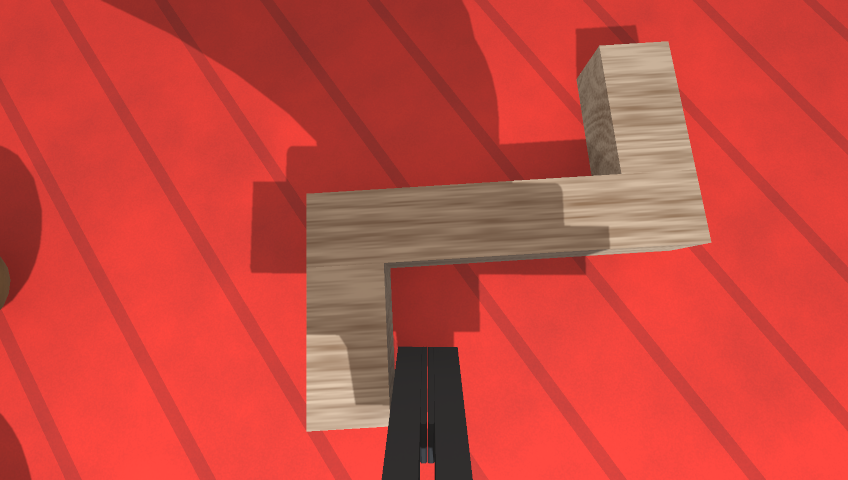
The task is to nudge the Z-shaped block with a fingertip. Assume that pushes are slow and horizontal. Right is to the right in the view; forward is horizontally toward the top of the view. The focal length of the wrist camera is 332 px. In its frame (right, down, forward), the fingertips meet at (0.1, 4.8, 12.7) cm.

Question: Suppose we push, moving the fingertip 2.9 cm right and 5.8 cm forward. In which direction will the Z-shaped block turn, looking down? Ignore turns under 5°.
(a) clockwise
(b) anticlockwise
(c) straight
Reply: c
